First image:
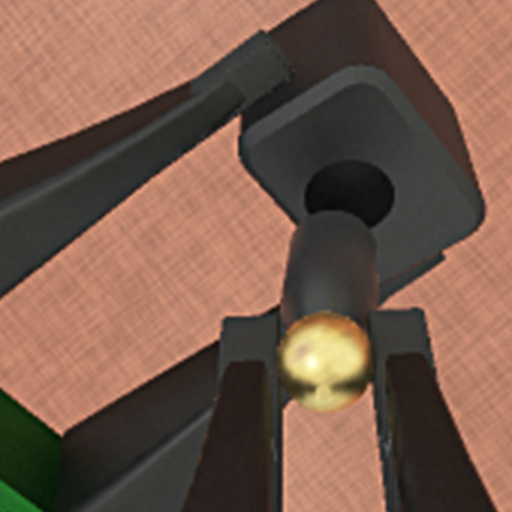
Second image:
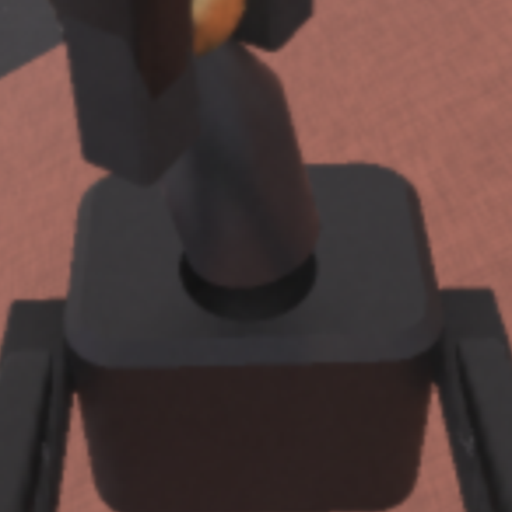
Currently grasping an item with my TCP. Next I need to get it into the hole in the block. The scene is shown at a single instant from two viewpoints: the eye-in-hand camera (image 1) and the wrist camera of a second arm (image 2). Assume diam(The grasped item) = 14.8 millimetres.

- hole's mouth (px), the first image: (349,197)
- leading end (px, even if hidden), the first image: (332,248)
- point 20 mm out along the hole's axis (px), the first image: (358,272)
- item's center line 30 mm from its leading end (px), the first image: (326,349)
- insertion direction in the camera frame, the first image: [-0.02, -0.51, 0.86]
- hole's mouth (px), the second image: (248,265)
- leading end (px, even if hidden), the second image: (253,237)
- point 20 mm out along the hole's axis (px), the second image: (245,142)
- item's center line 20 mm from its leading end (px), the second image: (207,97)
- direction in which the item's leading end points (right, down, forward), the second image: [0.24, 0.78, 0.58]
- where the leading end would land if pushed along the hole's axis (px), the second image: (253,297)
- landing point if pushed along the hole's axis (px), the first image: (329,212)
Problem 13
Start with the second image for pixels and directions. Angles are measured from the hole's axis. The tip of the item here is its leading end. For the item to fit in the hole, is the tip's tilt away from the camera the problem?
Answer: No
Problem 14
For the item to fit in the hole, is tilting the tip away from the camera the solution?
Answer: Yes
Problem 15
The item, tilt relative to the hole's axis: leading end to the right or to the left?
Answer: right
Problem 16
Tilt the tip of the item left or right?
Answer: Left
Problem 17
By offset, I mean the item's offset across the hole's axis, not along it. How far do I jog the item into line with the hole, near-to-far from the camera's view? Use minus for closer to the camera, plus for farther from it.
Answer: +5 mm
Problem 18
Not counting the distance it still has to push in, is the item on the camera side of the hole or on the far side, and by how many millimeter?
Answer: On the camera side, 5 mm.
